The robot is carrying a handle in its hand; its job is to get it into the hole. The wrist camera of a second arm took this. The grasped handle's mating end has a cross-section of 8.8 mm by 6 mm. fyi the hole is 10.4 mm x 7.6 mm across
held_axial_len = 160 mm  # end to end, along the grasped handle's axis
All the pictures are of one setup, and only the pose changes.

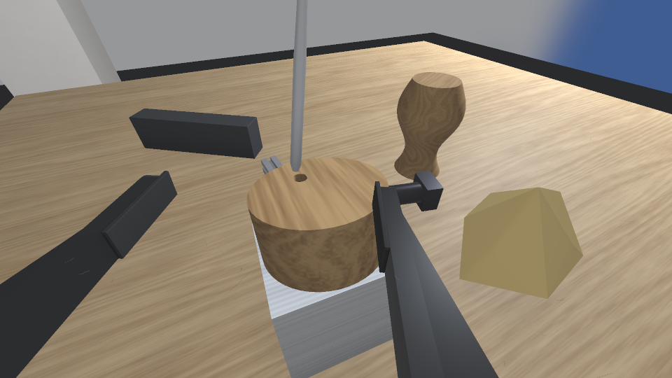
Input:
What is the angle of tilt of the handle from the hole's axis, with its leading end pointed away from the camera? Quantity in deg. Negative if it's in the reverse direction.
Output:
-4

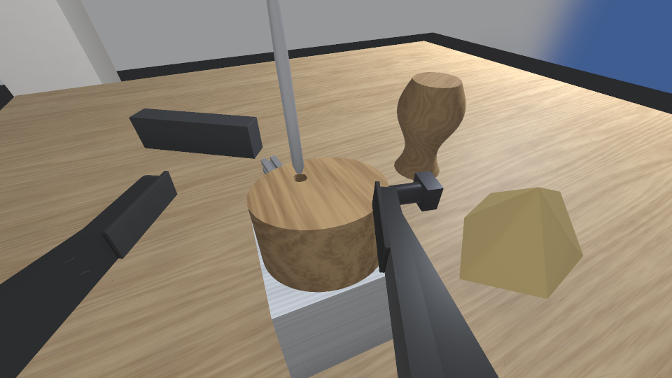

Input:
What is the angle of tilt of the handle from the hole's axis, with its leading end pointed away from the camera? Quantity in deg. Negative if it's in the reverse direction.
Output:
0

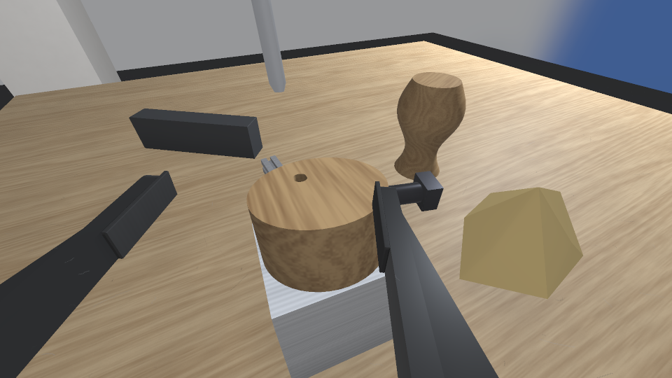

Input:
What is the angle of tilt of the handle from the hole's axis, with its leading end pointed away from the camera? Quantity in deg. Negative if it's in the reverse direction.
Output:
+1

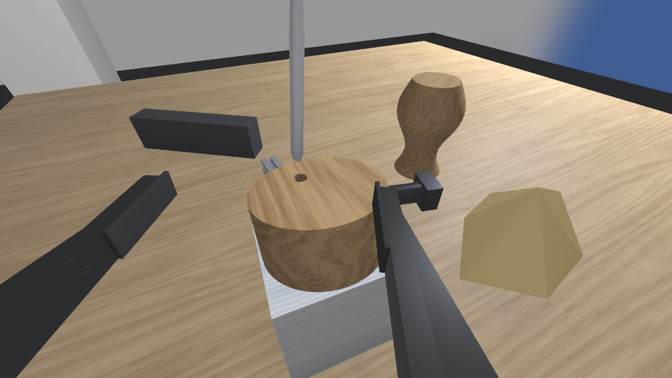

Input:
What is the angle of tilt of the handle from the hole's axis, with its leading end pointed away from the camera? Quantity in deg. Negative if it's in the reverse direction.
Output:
-2
